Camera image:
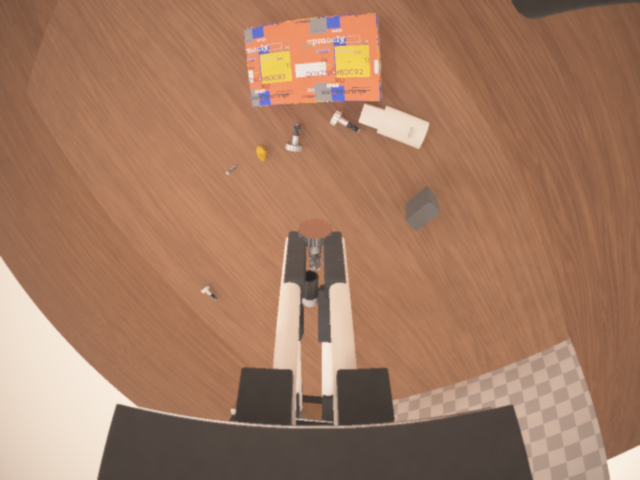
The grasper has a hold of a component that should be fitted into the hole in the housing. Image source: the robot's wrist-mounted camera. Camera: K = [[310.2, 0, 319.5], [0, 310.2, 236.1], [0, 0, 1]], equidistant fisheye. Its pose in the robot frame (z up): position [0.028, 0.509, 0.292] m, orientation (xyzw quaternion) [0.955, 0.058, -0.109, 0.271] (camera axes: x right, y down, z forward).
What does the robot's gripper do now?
Shift the component 3.4 mm left and 1.9 mm closer to the camera. Then guide it straight in.
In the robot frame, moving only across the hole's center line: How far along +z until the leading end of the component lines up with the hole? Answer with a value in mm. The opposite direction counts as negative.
2.7
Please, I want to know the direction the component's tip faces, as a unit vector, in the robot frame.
[0.00, -0.99, -0.14]
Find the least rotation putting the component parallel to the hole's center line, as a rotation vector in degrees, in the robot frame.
[1, 0, 0]
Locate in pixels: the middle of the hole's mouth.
(309, 276)
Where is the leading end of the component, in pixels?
(315, 266)
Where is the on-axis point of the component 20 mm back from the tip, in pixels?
(315, 242)
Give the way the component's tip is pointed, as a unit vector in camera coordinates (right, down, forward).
[-0.01, 0.77, 0.64]
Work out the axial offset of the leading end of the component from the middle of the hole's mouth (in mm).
6.9
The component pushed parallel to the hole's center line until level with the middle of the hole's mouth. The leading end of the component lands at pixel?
(314, 273)
